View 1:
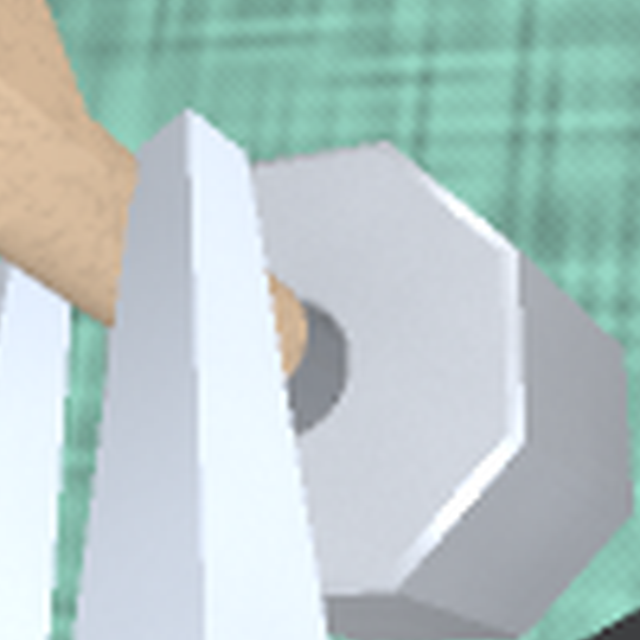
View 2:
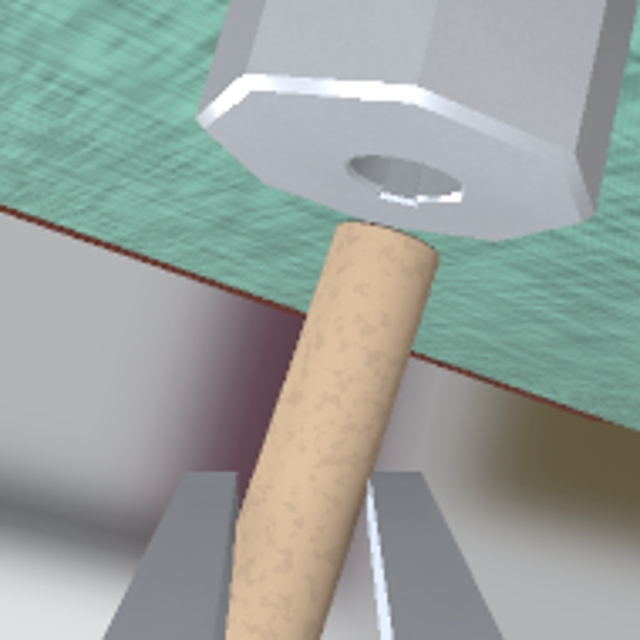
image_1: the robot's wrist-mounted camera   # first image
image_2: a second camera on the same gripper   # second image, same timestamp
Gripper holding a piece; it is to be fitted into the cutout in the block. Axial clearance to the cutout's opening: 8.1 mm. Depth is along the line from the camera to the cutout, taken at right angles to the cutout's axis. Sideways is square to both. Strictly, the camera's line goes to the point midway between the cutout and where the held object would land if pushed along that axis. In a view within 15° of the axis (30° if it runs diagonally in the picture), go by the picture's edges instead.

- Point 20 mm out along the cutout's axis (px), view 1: (198, 320)
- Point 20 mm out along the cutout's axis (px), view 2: (368, 326)
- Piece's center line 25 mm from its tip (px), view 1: (148, 265)
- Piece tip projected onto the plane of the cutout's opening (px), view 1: (277, 356)
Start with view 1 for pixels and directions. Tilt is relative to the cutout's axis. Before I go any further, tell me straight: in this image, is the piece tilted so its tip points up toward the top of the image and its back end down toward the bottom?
No
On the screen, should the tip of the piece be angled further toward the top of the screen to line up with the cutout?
Yes
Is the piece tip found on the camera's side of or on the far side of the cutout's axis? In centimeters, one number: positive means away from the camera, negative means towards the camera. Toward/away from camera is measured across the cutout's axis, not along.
+0.1
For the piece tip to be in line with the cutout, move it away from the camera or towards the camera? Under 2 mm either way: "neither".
neither
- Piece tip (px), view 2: (389, 240)
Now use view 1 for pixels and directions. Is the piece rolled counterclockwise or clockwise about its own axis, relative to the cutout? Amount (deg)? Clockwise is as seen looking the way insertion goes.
0.0°
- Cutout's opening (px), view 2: (404, 180)
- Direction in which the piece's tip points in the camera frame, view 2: [0.32, -0.93, 0.20]
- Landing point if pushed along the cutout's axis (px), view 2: (403, 183)
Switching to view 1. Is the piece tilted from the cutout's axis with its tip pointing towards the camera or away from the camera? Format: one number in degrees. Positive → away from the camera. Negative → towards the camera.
+2.3
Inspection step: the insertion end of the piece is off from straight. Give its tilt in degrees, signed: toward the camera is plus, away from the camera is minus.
-2.3°
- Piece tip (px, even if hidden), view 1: (245, 338)
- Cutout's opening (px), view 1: (281, 366)
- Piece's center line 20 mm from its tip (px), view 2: (341, 386)
